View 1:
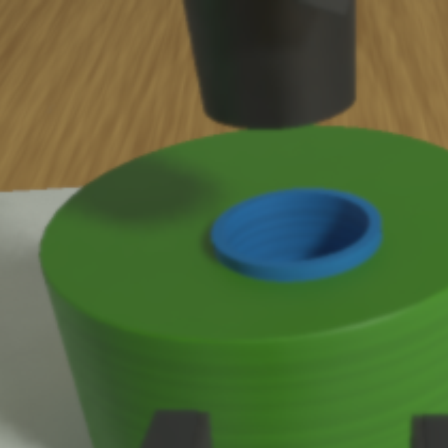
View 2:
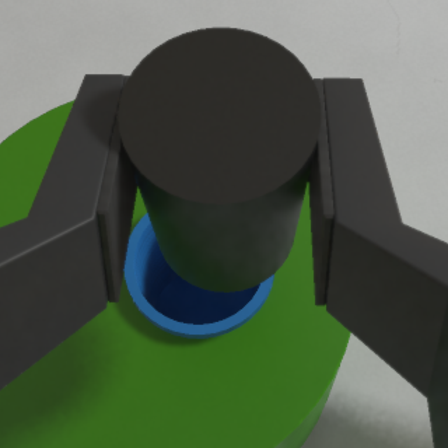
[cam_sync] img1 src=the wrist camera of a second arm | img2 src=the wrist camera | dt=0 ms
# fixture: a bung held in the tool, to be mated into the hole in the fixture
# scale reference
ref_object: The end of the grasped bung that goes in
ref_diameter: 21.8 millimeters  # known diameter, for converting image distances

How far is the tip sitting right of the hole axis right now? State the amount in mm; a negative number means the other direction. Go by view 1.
-0.6
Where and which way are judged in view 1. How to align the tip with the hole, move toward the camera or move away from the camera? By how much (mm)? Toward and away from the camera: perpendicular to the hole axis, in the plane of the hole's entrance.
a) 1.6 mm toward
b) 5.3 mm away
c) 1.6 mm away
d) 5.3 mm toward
b
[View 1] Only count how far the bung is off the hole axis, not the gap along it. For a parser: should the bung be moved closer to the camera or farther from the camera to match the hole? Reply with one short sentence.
It should be moved farther from the camera.
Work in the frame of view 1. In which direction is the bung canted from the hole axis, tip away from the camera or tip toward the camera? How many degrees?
0°
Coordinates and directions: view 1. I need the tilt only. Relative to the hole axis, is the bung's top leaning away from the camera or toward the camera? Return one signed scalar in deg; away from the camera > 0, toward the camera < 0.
0
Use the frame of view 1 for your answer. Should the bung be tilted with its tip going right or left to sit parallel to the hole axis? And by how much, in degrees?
0°
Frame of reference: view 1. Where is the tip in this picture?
x=279, y=100
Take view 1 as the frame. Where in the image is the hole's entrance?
x=296, y=225
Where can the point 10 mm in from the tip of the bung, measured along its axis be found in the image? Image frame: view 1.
x=271, y=18
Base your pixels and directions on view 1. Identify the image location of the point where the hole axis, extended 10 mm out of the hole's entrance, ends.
x=290, y=160
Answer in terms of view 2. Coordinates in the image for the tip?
x=226, y=225
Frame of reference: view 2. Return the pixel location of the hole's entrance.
x=199, y=260
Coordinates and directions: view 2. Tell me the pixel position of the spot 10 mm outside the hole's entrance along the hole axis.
x=196, y=238
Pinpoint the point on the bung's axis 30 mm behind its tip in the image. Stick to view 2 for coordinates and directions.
x=220, y=128
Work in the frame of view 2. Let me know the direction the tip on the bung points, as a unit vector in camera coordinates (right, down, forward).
[-0.01, 0.44, 0.90]
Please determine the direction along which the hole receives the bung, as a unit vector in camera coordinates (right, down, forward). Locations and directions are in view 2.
[-0.01, 0.44, 0.90]
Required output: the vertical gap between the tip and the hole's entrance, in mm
20.5 mm
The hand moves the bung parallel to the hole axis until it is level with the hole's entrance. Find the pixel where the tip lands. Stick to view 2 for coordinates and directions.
x=228, y=272
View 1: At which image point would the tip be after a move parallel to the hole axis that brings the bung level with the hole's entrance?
x=293, y=242
